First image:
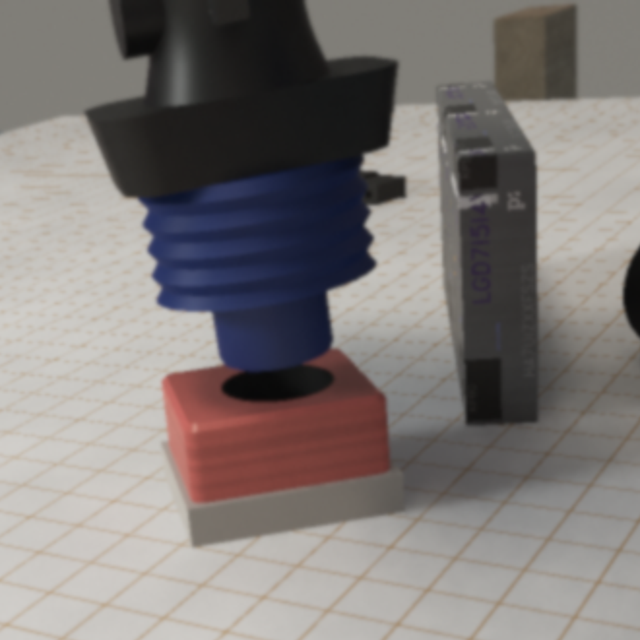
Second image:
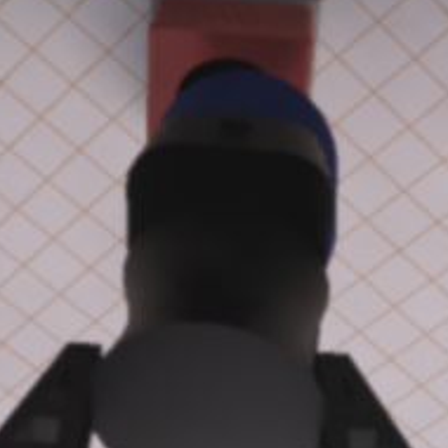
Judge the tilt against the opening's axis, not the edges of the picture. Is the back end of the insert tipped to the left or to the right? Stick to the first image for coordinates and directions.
left
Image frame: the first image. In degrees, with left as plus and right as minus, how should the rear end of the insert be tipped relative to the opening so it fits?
-3°
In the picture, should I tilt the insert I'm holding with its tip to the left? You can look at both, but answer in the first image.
Yes
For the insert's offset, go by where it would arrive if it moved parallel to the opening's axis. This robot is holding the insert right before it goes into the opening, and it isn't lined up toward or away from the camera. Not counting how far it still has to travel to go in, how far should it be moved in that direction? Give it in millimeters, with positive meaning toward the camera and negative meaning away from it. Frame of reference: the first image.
-5.5 mm
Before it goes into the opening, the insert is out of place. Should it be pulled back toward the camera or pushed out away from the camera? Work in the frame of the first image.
Pushed out
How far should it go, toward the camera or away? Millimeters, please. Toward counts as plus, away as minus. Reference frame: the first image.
-5.5 mm
